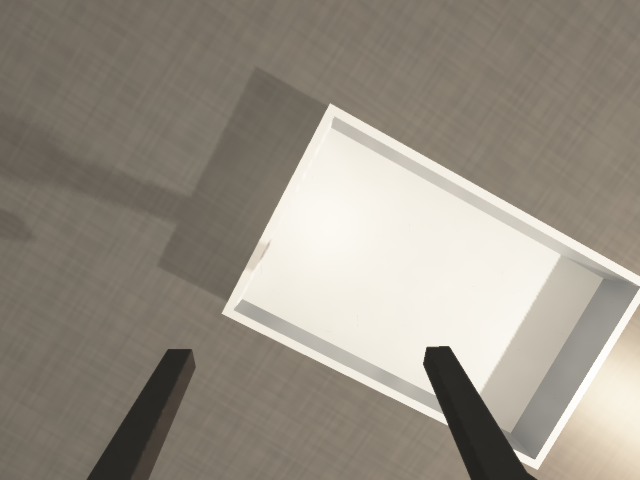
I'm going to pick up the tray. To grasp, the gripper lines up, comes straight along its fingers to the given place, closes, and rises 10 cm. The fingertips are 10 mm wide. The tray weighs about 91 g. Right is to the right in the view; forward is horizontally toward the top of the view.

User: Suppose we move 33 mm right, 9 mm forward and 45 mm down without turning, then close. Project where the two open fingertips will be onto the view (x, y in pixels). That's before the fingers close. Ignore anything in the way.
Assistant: (289, 300) and (455, 299)

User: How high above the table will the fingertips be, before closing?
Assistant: 7 mm

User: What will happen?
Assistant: A finger hits the tray on the way in.
